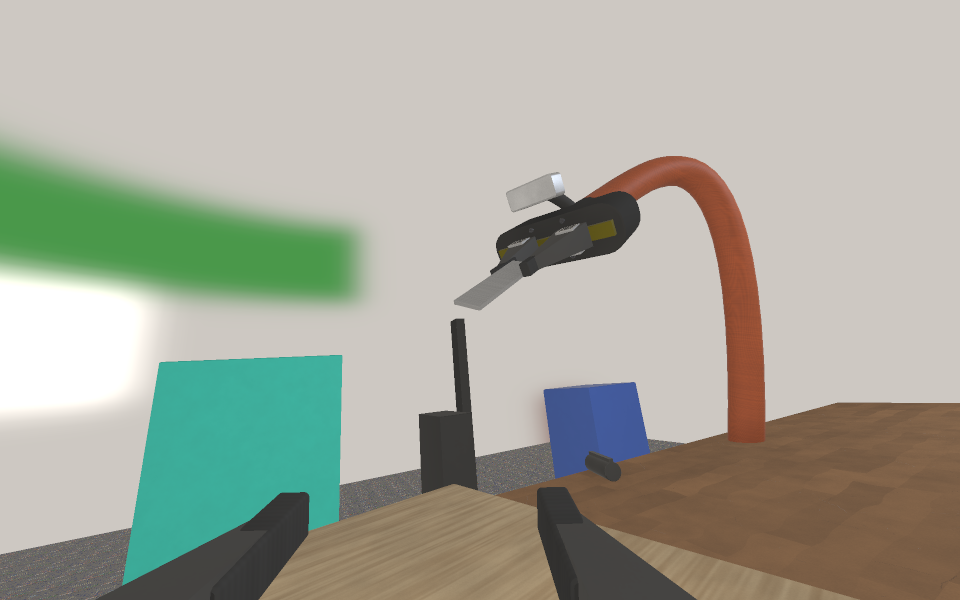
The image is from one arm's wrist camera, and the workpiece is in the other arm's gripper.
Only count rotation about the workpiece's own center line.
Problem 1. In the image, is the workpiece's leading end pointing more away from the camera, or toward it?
toward
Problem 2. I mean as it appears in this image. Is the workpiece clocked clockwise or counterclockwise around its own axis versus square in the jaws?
clockwise
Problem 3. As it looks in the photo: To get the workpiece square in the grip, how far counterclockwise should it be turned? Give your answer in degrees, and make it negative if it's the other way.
+18.2
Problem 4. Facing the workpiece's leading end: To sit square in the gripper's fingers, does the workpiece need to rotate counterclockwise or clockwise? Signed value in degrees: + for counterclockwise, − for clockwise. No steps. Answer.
+18.2
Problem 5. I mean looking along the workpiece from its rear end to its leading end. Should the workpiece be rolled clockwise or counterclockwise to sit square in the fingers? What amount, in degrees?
clockwise, 18.2°
